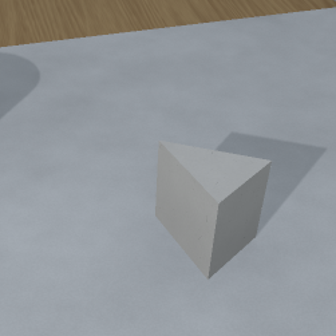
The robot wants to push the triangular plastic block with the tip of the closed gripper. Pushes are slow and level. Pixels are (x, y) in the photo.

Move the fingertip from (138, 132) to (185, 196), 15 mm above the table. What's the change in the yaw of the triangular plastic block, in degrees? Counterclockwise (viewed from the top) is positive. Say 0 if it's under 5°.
46
